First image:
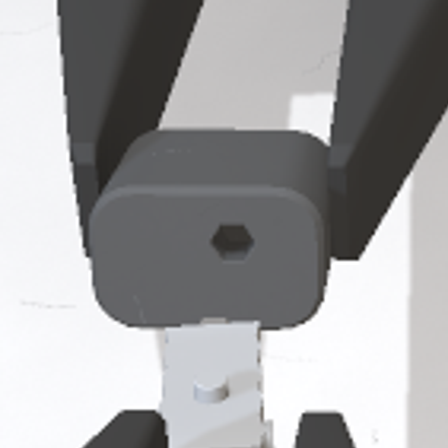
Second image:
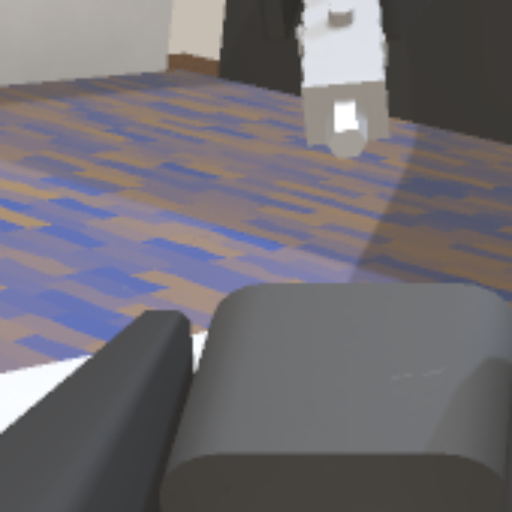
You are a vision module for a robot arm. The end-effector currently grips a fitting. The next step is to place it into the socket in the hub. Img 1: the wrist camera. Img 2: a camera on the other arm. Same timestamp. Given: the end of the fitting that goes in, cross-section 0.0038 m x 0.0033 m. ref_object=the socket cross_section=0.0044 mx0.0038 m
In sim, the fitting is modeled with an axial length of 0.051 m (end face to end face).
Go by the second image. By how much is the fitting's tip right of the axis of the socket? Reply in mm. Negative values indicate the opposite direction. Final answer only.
-2.1
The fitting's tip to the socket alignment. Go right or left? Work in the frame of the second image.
right
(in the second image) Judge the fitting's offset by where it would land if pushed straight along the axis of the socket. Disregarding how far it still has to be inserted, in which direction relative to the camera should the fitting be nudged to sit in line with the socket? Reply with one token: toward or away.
away
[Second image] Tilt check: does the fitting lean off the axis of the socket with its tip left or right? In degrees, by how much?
right, 9°
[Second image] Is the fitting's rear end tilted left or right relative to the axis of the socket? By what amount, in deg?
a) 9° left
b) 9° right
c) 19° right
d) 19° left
a
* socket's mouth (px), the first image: [232, 243]
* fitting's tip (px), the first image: [214, 334]
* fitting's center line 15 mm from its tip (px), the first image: [213, 429]
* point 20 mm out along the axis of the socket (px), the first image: [197, 343]
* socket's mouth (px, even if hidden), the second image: [332, 333]
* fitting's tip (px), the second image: [347, 143]
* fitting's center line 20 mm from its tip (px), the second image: [343, 22]
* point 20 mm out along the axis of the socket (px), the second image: [366, 168]
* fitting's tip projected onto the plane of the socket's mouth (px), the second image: [308, 318]
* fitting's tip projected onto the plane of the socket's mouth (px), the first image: [249, 228]
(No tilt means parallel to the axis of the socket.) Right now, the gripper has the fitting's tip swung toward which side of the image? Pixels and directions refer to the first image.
Left
